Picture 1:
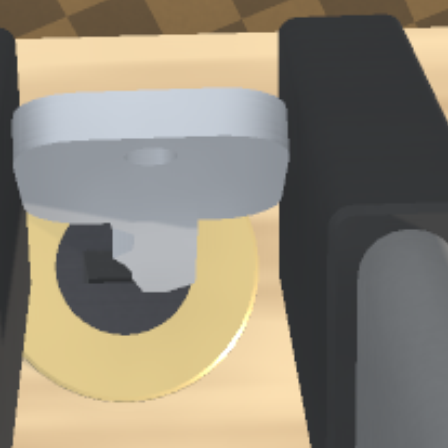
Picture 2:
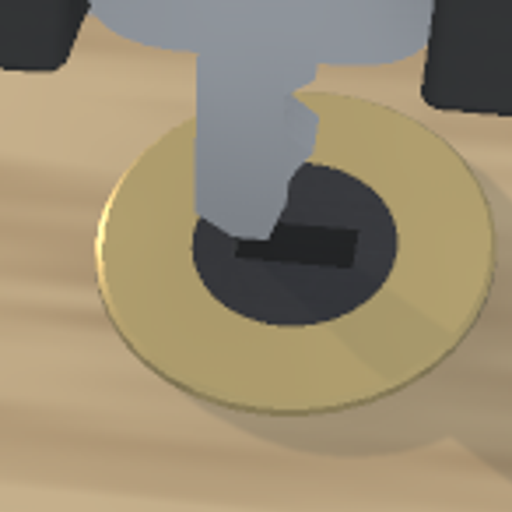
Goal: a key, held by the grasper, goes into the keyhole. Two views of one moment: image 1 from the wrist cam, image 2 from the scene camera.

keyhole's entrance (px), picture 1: (124, 265)
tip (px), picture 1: (155, 278)
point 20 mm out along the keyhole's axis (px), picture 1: (123, 239)
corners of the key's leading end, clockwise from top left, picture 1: (142, 265), (166, 264), (167, 291), (143, 292)
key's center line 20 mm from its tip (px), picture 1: (153, 219)
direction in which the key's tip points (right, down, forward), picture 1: [0.00, 0.33, 0.95]
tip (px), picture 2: (253, 220)
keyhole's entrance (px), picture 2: (294, 244)
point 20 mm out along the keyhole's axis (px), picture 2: (305, 58)
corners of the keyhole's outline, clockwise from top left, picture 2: (237, 219), (359, 230), (352, 269), (229, 257)
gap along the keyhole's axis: 0.4 mm
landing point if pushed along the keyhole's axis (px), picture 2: (253, 223)
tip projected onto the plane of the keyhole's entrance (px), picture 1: (155, 278)
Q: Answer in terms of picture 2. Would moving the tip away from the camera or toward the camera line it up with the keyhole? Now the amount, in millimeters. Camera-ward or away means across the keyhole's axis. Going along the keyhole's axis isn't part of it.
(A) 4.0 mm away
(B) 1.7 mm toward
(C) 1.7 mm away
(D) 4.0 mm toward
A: B
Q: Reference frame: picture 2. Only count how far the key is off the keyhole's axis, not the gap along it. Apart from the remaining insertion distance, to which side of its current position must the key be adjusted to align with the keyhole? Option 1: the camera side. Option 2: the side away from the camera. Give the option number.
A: 1
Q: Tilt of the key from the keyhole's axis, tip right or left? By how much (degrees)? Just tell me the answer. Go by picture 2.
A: 0°
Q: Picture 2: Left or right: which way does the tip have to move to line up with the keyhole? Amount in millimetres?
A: 2.8 mm right
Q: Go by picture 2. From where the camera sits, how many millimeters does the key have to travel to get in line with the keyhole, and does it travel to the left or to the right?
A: 2.8 mm, to the right
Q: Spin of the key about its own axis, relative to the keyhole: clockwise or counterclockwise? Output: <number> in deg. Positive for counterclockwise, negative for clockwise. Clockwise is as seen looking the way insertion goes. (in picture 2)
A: 0
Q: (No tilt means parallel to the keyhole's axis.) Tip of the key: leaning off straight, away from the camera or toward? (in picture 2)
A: Away
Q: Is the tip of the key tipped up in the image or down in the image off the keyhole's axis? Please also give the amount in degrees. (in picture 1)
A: 9° down
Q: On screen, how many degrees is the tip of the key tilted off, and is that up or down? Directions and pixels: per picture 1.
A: 9°, down
